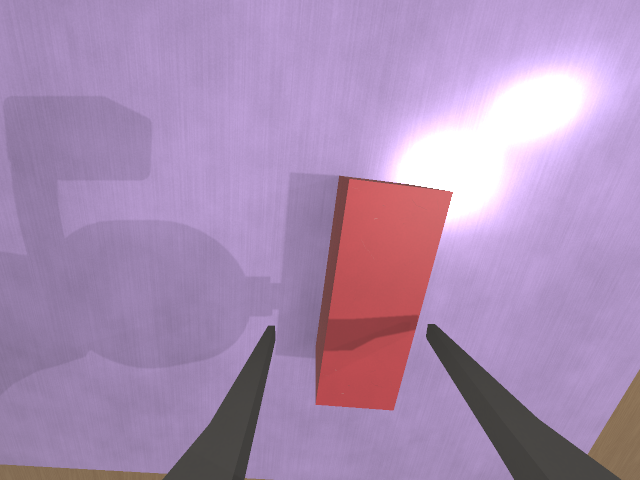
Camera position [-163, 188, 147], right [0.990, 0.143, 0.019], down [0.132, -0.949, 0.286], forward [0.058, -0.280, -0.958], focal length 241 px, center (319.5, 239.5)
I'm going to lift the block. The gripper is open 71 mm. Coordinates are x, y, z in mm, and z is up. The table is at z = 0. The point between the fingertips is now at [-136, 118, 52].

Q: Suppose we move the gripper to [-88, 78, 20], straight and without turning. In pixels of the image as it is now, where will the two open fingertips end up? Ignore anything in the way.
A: [352, 359] and [460, 358]

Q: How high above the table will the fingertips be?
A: 20 mm

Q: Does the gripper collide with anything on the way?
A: Yes

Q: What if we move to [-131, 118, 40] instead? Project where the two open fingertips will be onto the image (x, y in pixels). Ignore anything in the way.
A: [288, 317] and [426, 316]

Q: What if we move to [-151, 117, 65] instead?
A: [234, 350] and [406, 348]

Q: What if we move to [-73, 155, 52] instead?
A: [426, 276] and [585, 275]

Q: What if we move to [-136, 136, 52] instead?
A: [278, 298] and [437, 297]
